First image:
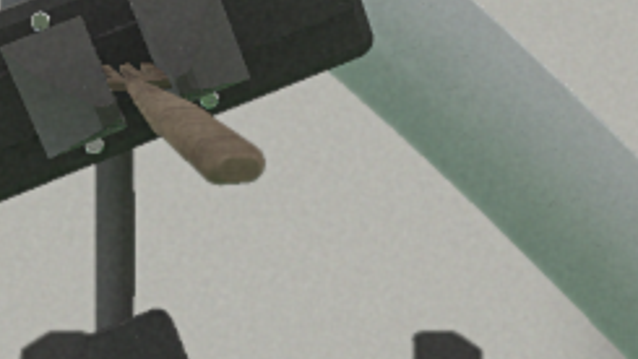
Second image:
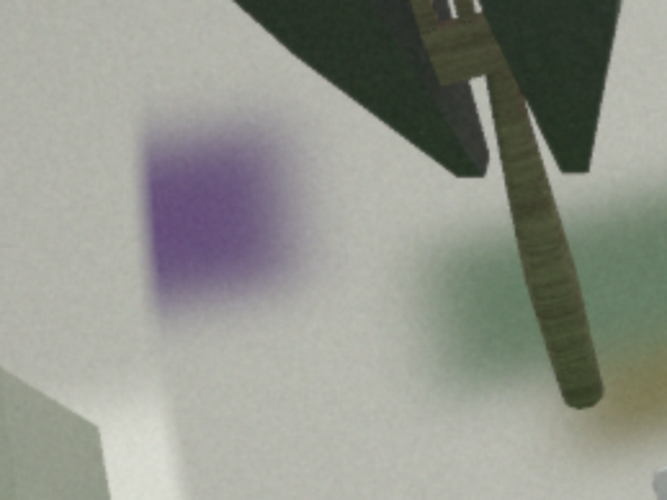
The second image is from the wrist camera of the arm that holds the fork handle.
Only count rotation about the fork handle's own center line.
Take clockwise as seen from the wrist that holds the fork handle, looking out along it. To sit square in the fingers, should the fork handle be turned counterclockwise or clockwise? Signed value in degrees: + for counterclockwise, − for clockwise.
-19
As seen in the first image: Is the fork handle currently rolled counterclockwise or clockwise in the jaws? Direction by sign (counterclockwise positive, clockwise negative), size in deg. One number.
-19
